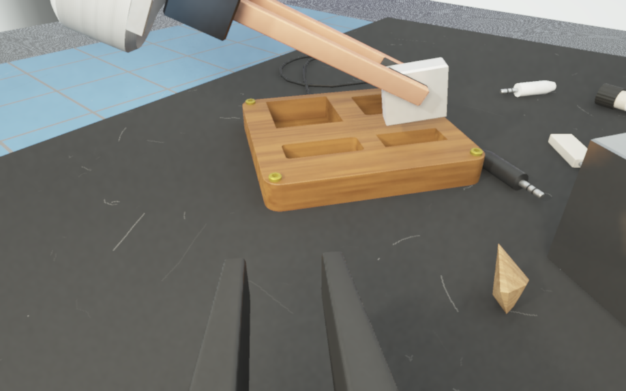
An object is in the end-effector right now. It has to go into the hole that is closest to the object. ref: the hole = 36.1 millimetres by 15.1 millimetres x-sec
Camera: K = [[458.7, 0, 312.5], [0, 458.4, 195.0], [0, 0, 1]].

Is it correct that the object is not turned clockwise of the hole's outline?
No
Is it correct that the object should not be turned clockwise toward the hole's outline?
Yes
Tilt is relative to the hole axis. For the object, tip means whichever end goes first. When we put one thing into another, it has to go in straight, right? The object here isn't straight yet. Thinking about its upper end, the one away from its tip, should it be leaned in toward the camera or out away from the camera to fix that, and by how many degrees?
Out away from the camera, 7 degrees.
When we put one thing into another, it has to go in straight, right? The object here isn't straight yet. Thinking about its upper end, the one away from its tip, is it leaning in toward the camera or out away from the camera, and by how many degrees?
In toward the camera, 7 degrees.
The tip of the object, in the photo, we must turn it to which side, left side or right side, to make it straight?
left
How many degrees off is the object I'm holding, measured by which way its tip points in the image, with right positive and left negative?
7°
